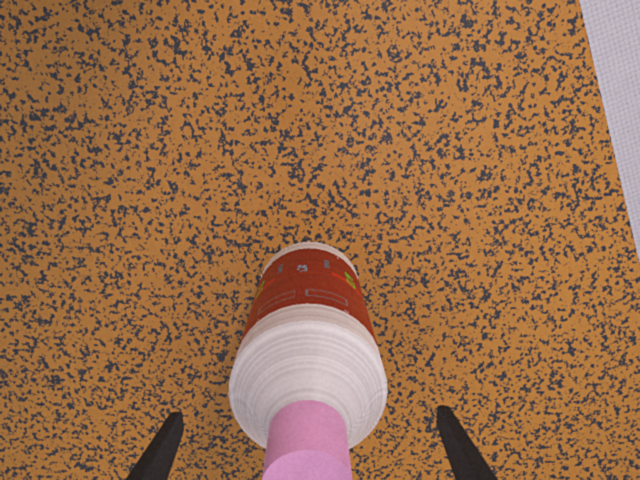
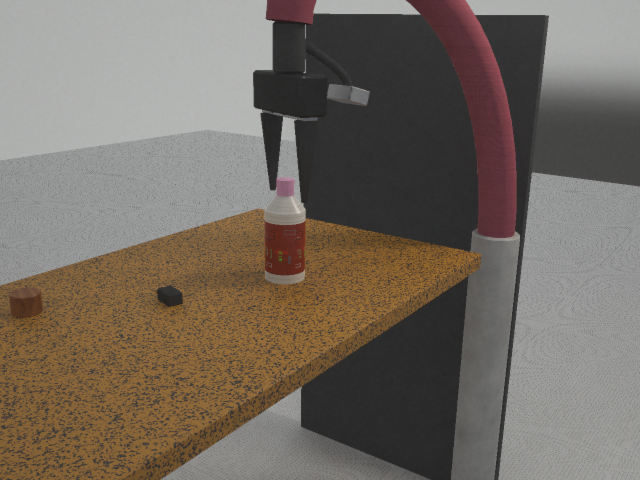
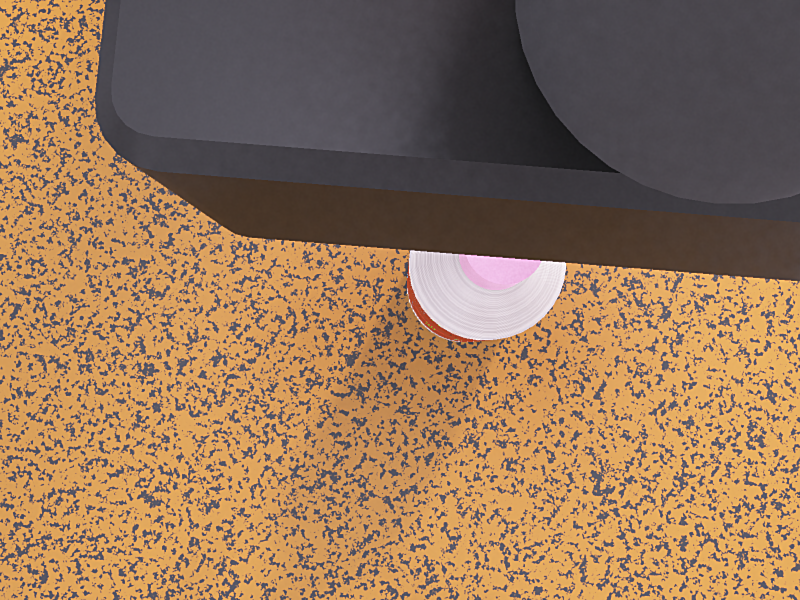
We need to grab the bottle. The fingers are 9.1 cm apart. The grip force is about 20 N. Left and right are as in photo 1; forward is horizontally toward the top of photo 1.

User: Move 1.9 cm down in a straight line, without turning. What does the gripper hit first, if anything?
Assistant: Nothing
